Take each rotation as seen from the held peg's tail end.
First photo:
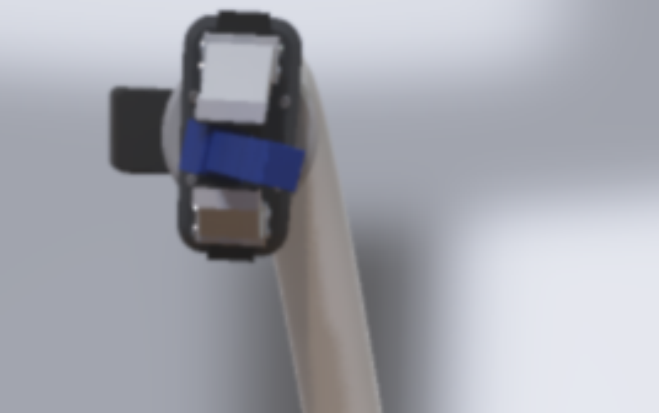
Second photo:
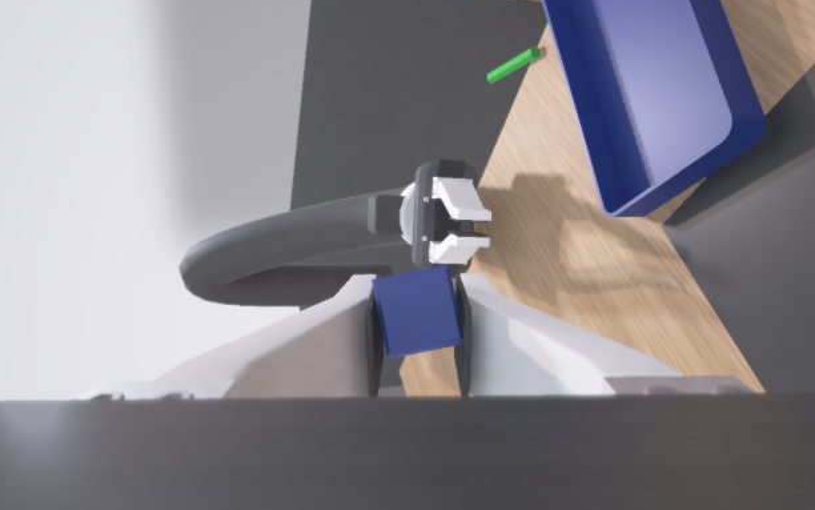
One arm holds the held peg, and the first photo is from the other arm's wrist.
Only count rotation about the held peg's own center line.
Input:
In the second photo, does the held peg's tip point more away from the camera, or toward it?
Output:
away
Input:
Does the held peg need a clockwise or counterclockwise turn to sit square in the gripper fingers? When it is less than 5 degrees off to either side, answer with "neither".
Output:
clockwise
